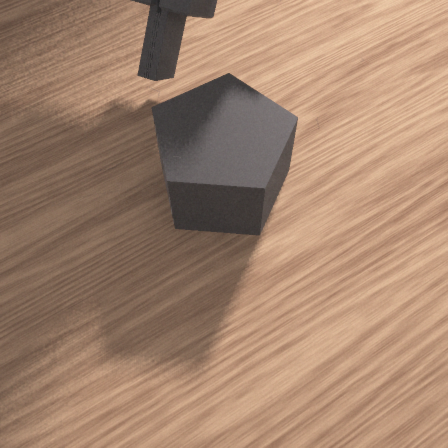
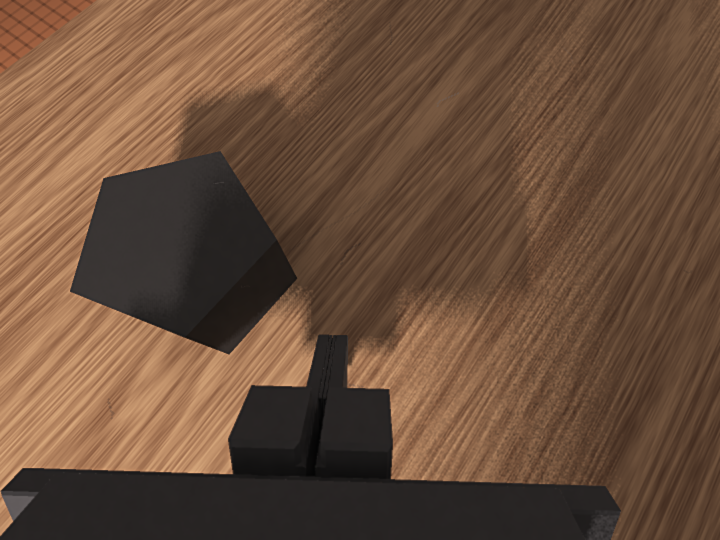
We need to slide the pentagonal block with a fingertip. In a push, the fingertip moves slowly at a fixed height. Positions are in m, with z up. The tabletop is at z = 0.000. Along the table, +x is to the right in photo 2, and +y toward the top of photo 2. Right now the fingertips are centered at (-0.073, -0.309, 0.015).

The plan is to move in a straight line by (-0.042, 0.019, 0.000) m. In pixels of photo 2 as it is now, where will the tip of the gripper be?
(208, 308)

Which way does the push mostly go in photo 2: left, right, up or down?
left

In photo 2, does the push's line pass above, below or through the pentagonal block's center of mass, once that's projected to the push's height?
Below it

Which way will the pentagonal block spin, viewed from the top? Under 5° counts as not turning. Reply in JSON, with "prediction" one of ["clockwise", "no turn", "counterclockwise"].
{"prediction": "clockwise"}

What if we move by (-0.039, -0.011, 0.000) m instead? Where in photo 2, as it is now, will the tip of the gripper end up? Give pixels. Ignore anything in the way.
(204, 405)
